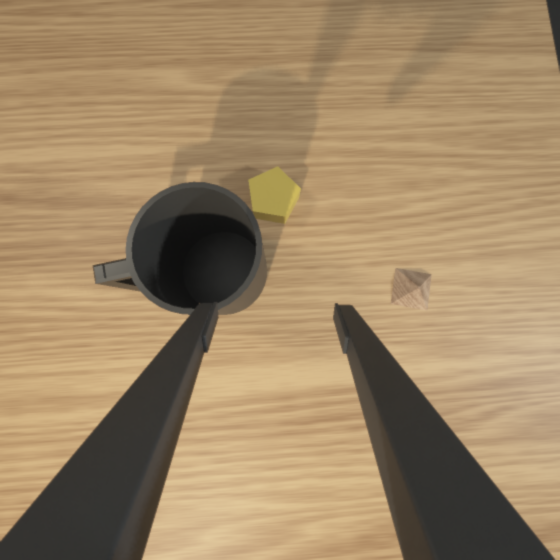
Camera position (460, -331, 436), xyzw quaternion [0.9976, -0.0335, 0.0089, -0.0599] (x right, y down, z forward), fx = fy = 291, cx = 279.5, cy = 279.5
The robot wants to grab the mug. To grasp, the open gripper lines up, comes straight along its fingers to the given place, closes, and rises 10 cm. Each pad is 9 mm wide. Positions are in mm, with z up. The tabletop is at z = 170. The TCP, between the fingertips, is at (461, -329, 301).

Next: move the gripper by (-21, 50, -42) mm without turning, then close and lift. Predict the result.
It's held firmly, and lifts cleanly.

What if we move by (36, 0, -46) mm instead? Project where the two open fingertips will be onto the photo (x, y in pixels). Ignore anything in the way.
(290, 307) and (376, 307)
